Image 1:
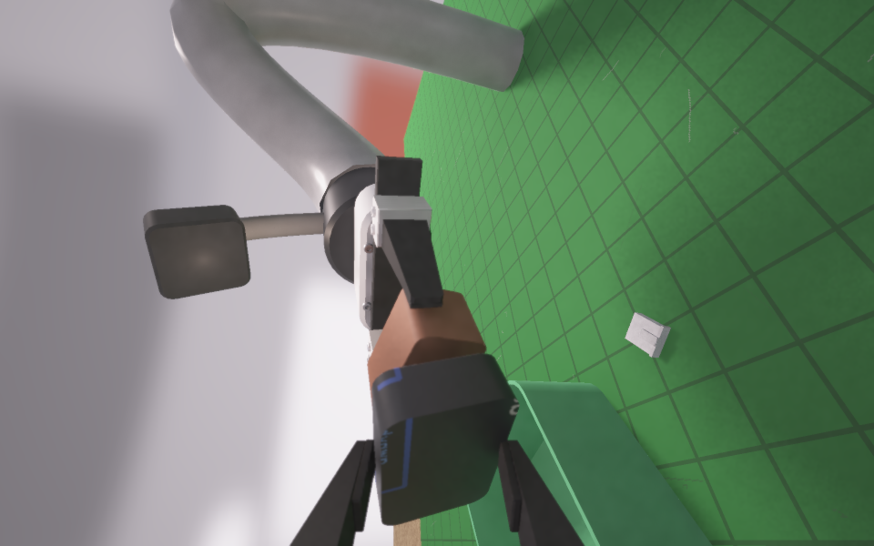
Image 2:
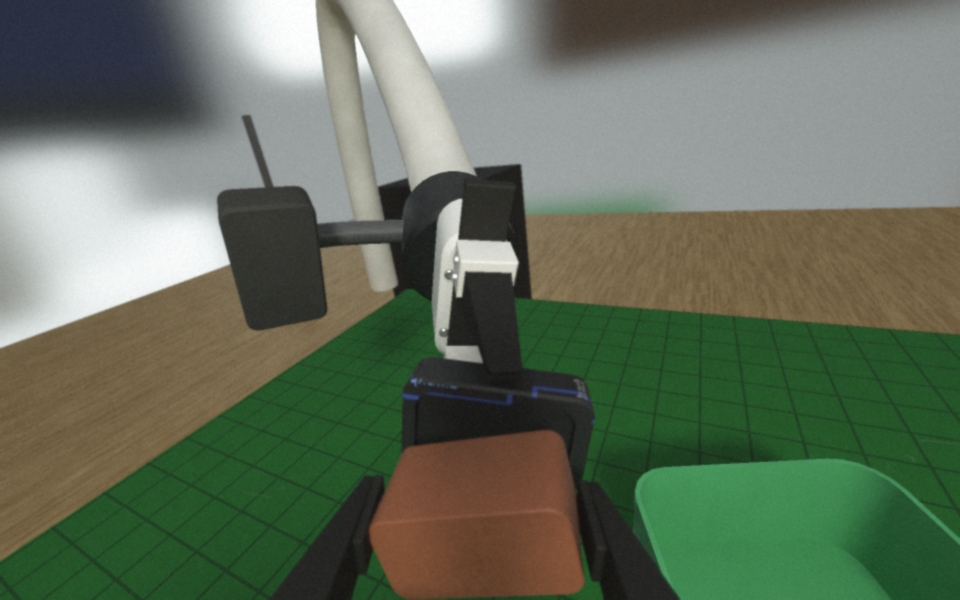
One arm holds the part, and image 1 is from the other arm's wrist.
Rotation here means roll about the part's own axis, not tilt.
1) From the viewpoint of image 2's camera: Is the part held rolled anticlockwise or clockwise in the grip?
anticlockwise
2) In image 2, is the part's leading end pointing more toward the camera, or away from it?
away
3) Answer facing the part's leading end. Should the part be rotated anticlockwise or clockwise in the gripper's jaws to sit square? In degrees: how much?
anticlockwise, 16°
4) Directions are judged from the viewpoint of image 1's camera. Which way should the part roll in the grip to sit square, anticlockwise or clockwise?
anticlockwise
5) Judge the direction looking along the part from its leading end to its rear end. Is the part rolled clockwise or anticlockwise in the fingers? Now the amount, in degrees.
clockwise, 16°
